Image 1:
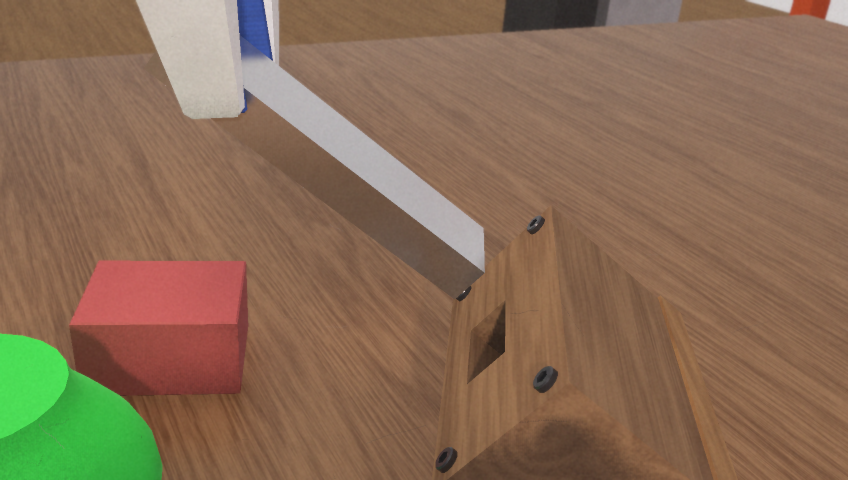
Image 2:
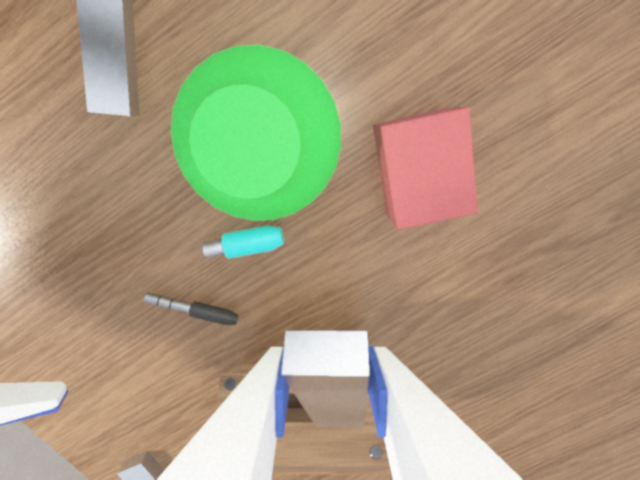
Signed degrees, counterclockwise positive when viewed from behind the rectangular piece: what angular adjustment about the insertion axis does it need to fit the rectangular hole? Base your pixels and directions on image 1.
+2.1

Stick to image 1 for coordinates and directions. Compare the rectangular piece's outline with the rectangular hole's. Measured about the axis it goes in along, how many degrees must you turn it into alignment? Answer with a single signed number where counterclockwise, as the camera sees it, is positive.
+2.1 degrees

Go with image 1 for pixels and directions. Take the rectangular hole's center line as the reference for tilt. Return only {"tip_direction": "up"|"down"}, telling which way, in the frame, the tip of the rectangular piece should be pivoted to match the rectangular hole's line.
{"tip_direction": "down"}

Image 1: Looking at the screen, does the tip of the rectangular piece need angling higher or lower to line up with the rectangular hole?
Lower

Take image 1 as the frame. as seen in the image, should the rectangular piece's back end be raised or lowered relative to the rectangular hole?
it should be raised.

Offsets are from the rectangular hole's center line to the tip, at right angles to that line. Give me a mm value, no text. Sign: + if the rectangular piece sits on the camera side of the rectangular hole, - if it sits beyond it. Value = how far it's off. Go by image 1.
-15.5

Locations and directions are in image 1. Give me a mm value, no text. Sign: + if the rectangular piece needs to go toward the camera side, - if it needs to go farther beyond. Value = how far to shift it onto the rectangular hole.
15.5

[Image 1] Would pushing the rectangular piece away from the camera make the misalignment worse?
Yes

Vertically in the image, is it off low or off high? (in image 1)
High

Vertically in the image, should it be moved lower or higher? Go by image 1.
Lower

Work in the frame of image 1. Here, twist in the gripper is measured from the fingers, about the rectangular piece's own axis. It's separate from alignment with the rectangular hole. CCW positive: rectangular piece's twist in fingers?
-2.1°

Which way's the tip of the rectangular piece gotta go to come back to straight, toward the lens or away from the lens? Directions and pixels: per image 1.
Toward

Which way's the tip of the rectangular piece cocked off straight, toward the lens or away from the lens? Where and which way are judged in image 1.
Away

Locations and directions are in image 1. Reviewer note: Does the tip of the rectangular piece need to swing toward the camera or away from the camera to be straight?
The tip needs to swing 5.0° toward the camera.
